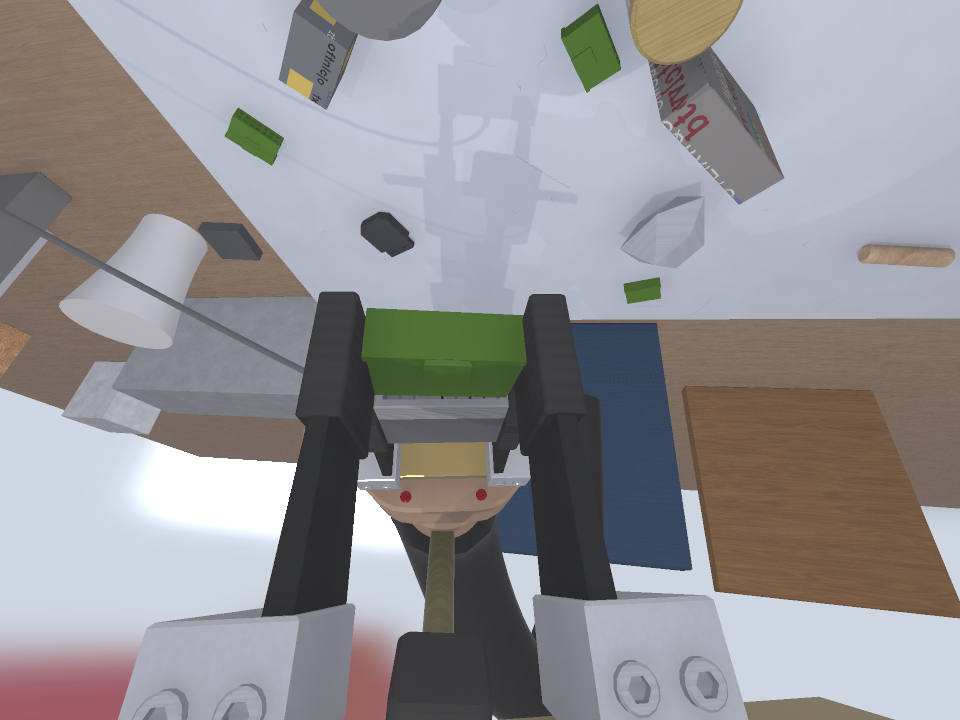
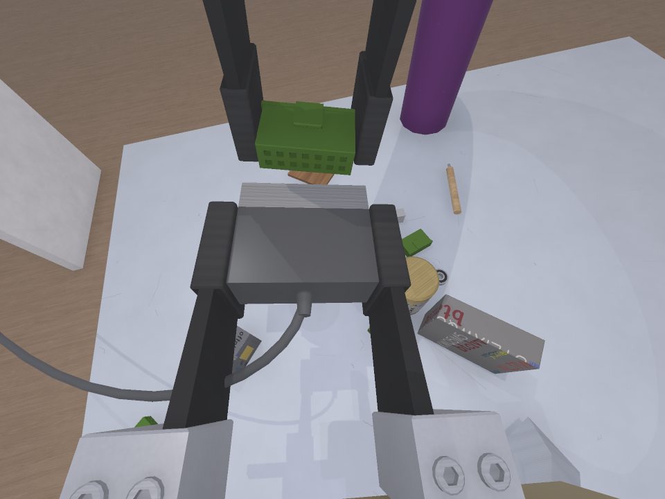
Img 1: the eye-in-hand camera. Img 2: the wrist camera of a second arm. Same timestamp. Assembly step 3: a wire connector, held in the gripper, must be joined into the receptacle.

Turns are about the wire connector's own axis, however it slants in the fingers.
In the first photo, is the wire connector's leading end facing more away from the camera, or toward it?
away
